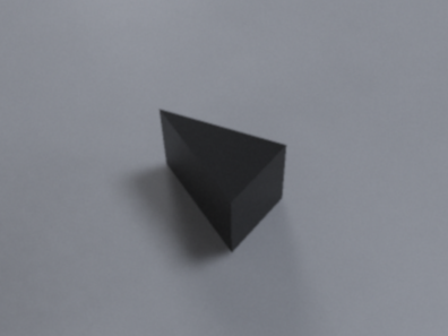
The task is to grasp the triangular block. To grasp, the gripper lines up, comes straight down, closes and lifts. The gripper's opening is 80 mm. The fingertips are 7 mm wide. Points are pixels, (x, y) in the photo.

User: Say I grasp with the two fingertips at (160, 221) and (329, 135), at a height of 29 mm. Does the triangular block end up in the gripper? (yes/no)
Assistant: yes
